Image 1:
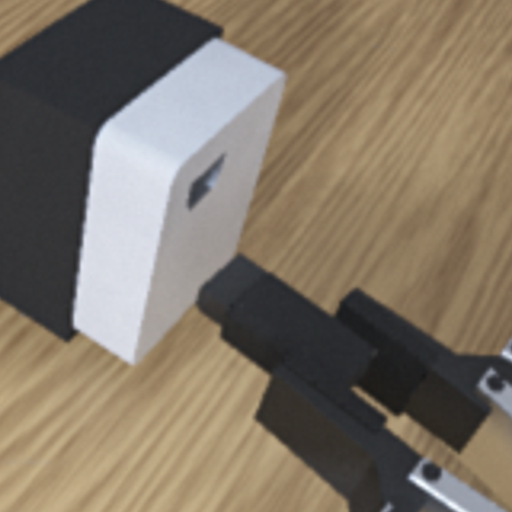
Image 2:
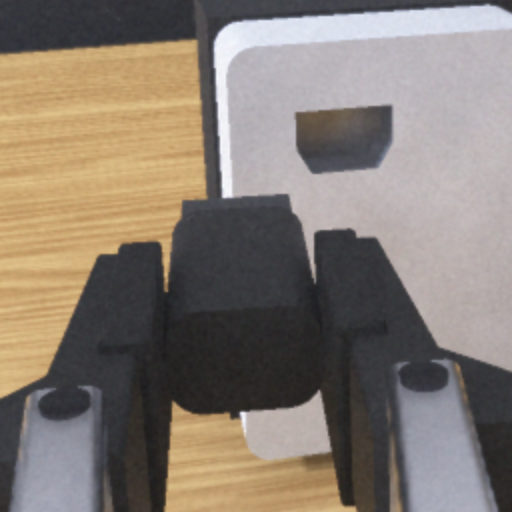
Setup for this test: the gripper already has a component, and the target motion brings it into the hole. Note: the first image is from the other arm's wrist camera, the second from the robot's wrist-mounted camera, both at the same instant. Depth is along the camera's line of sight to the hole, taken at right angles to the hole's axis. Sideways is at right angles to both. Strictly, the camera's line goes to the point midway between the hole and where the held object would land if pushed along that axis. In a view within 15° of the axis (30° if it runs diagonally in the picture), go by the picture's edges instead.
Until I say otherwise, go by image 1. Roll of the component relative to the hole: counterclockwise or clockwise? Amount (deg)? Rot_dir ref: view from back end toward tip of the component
0.1° counterclockwise
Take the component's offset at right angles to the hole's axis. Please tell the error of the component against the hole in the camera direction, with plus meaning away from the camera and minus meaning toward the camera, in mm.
-9.1 mm
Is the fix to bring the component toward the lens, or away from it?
Away from the lens, 9.1 mm.
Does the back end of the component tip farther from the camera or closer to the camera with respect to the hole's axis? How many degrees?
3.7° closer
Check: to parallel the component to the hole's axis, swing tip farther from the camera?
no
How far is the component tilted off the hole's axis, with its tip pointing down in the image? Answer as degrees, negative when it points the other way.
-3.4
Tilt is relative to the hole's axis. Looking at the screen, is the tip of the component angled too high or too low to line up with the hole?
Too high
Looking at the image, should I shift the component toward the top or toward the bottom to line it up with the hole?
Shift it toward the top of the image.
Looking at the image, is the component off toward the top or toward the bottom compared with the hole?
It's off toward the bottom of the image.
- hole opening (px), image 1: (205, 183)
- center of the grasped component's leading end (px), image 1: (215, 283)
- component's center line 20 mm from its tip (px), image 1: (283, 332)
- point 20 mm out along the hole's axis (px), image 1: (273, 223)
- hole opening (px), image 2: (344, 140)
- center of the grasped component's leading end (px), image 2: (237, 228)
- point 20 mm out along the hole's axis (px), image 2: (372, 179)
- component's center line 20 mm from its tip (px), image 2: (240, 286)
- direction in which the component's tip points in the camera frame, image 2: [-0.09, -0.27, 0.96]
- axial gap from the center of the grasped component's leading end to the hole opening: 17.3 mm
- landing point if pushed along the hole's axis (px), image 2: (226, 189)
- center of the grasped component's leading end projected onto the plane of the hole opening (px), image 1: (155, 246)
